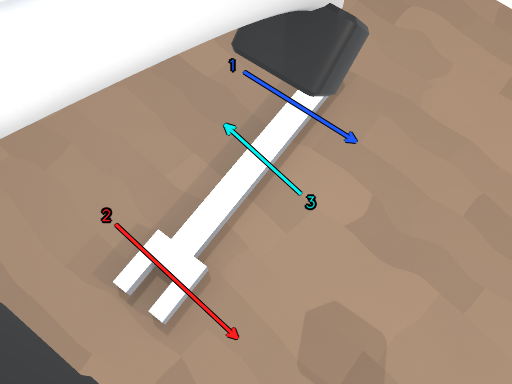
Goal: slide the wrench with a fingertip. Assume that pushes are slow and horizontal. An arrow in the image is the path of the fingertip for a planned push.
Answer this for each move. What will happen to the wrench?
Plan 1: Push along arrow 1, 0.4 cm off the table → It slides, and turns clockwise by about 30° (seen from above).
